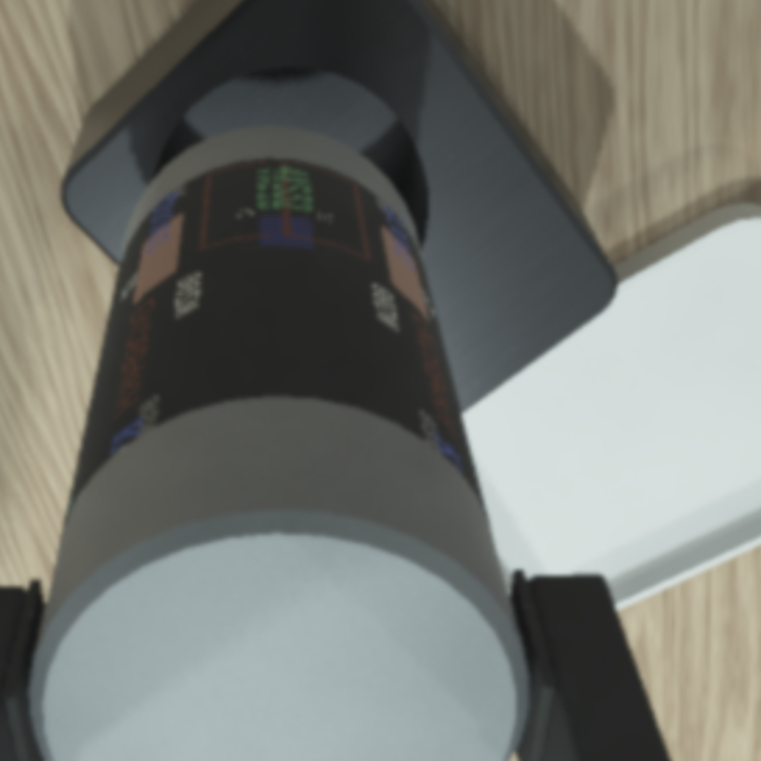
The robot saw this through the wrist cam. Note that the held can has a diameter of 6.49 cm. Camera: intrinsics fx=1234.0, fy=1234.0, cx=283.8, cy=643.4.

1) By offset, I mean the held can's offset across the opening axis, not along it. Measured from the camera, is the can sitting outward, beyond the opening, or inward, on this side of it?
Outward
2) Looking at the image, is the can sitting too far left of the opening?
Yes
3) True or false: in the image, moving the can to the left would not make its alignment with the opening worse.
False
